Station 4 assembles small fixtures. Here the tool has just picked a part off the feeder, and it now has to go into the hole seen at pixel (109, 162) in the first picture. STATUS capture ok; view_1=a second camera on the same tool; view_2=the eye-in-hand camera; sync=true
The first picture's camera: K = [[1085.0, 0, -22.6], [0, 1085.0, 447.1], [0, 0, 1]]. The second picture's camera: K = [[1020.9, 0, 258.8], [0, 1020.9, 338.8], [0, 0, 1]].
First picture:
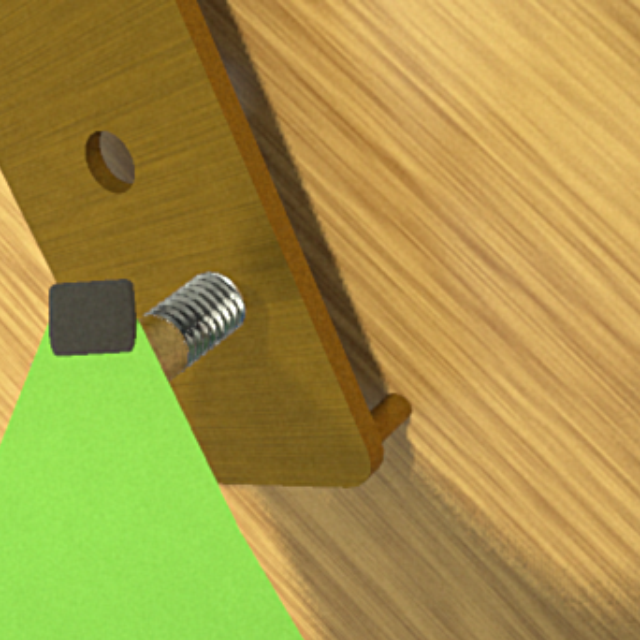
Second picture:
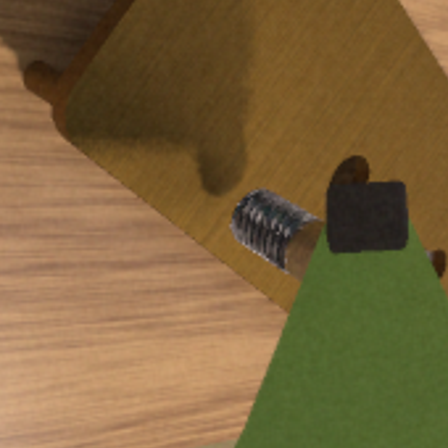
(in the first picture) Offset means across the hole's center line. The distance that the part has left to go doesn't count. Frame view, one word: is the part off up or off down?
down

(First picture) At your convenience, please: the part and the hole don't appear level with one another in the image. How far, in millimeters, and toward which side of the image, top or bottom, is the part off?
Toward the bottom, 27.0 mm

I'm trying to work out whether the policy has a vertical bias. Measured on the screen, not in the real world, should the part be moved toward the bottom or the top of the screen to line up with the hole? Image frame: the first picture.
Top

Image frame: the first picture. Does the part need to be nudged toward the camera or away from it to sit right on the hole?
Away from it

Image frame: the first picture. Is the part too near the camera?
Yes

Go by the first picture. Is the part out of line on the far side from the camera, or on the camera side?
On the camera side, 11.4 mm.
